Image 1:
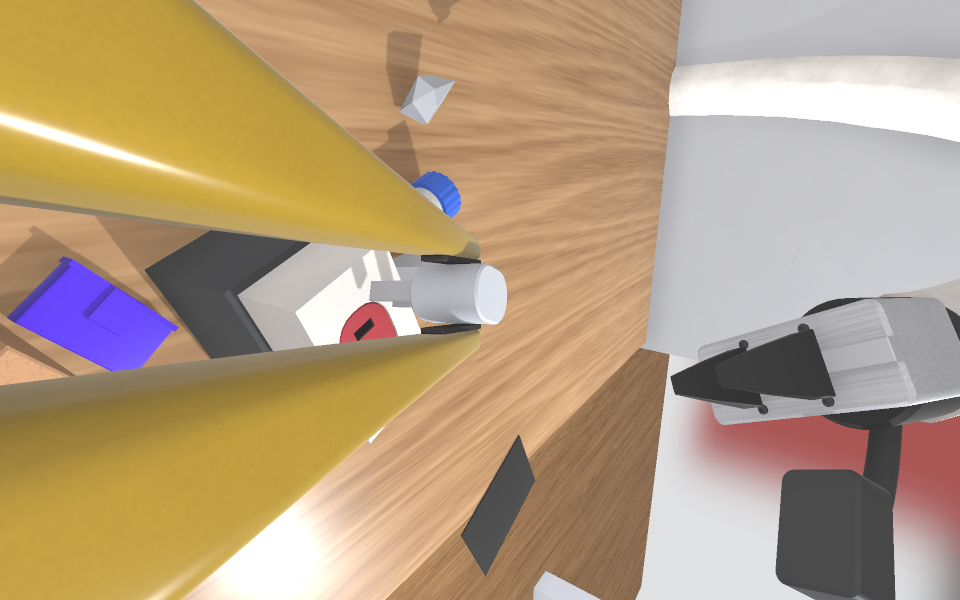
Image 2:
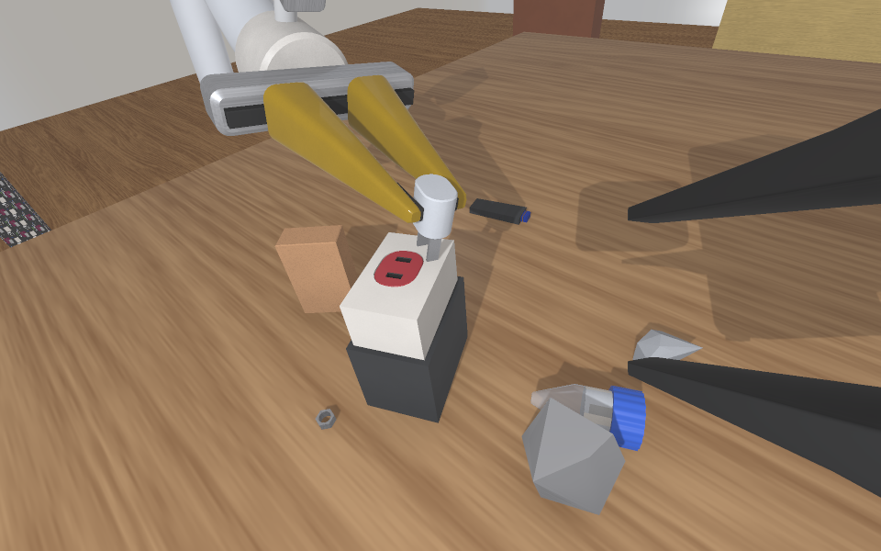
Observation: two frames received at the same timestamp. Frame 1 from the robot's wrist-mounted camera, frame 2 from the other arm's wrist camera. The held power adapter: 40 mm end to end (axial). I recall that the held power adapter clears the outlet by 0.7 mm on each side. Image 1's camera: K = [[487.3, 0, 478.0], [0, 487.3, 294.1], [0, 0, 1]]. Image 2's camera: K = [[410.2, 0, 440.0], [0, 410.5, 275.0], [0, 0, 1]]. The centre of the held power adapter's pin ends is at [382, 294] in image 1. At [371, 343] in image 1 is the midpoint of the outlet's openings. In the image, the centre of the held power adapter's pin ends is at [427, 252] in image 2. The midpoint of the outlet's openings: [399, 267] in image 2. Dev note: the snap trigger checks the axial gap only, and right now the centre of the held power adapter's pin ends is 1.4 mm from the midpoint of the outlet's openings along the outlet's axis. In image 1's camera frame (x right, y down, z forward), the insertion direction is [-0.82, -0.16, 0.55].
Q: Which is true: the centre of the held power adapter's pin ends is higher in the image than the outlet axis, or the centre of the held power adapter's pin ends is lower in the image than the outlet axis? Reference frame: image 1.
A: Higher
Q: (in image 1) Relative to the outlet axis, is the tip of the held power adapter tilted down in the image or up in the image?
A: Down
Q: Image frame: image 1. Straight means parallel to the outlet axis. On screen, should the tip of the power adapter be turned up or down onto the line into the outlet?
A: up
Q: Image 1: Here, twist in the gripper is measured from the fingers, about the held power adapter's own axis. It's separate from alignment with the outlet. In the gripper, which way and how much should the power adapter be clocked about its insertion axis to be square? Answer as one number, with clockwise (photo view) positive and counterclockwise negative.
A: -10°
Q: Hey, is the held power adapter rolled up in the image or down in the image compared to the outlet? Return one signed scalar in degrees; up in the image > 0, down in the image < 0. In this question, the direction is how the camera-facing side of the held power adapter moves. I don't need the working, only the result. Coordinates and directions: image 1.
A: -43
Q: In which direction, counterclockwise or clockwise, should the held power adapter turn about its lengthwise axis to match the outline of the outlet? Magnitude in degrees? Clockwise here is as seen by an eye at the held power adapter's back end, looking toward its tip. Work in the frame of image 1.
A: Clockwise, 43 degrees
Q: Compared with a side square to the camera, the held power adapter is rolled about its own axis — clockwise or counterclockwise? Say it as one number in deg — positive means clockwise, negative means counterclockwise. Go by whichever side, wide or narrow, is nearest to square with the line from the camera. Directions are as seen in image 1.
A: 10
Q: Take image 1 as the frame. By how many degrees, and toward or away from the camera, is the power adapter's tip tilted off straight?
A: 6 degrees, toward the camera.
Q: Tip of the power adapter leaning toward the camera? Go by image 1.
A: Yes
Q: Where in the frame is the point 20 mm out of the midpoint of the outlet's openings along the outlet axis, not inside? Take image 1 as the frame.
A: [416, 357]
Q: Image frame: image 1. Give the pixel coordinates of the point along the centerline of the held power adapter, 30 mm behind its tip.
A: [463, 294]
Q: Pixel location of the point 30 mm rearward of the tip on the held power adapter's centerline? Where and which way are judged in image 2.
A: [433, 204]
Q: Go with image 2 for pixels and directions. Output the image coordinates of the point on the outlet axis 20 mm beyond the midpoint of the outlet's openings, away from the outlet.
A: [392, 235]
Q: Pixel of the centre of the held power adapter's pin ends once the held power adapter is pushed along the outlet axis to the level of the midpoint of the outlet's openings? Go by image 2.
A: [427, 254]
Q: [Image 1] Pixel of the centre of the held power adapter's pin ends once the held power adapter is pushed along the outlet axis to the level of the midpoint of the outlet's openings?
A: [379, 293]
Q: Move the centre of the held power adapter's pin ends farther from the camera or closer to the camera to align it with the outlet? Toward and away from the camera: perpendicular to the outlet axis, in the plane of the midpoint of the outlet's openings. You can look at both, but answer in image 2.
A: Closer
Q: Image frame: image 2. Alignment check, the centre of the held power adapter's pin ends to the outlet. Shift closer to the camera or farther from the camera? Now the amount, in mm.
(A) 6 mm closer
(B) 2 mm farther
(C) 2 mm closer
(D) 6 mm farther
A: A
